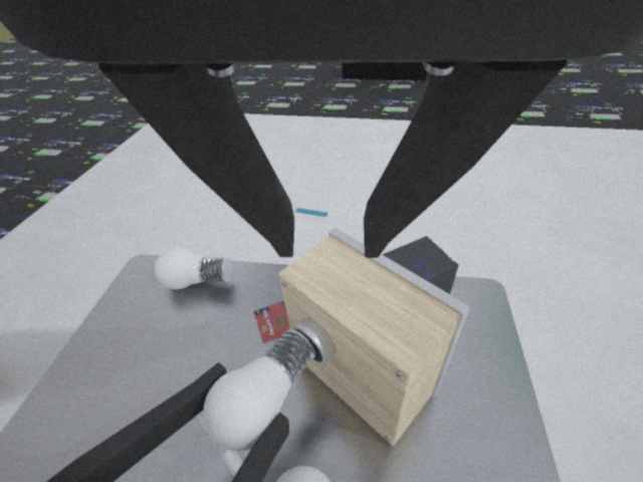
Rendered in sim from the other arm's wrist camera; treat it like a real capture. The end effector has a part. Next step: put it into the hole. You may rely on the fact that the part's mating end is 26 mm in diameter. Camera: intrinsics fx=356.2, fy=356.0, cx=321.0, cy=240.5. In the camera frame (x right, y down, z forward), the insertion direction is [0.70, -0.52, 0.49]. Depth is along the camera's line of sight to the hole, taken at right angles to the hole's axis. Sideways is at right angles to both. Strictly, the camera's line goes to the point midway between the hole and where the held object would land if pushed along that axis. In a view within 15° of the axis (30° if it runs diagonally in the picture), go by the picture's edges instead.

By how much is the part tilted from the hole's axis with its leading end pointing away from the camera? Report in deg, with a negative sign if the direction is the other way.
8
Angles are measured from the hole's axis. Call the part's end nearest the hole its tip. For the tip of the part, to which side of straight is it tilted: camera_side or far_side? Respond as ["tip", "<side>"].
["tip", "far_side"]
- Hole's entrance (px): [308, 345]
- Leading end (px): [300, 343]
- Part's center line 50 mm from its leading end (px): [247, 403]
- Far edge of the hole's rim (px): [303, 349]
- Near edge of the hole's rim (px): [313, 341]
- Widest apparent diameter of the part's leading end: 36 px
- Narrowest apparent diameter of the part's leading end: 15 px
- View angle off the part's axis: 65°
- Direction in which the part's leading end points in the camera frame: [0.59, -0.51, 0.63]
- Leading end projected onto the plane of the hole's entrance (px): [303, 341]
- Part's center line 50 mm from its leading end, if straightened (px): [240, 398]
